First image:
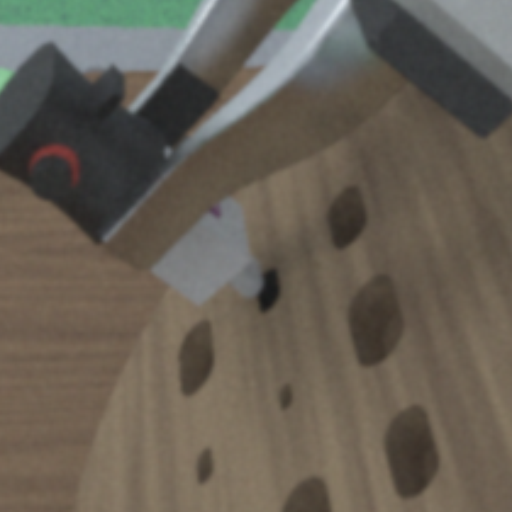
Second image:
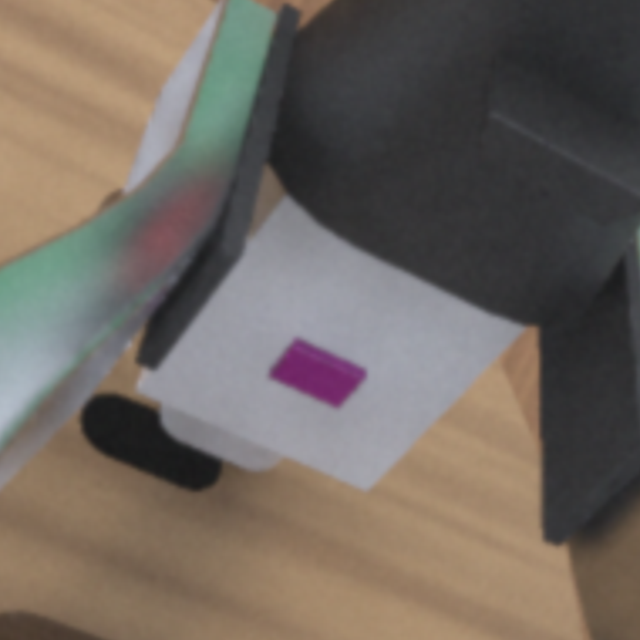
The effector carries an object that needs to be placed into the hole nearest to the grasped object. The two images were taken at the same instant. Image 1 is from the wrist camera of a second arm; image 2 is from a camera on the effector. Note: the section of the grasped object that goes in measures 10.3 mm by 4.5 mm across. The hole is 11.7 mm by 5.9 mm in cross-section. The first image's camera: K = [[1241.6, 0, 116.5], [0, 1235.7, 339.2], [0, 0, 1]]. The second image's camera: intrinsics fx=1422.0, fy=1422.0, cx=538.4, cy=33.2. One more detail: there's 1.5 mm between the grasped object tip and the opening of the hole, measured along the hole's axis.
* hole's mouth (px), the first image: (268, 290)
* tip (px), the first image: (252, 279)
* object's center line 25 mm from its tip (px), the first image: (155, 205)
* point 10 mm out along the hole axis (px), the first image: (227, 262)
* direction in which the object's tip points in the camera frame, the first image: [0.75, 0.51, 0.43]
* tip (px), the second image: (219, 432)
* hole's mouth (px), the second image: (152, 441)
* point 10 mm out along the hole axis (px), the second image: (216, 362)
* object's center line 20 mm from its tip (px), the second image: (348, 278)
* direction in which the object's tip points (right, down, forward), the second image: [-0.56, 0.67, 0.49]
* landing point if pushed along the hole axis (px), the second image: (210, 443)
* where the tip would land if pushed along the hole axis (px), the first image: (258, 283)

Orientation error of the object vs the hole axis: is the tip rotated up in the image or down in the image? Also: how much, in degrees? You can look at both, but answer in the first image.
2° down

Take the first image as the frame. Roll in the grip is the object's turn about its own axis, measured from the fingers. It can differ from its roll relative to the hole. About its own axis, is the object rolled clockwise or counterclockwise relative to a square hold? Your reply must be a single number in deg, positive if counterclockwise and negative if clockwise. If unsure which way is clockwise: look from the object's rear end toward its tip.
-1

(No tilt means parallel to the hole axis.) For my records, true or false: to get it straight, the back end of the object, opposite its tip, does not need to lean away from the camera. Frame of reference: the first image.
False

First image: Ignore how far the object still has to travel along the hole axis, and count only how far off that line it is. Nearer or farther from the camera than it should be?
farther

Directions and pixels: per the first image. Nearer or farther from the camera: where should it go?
nearer

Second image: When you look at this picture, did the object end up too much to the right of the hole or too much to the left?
right

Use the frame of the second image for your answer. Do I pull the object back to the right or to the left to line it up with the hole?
left
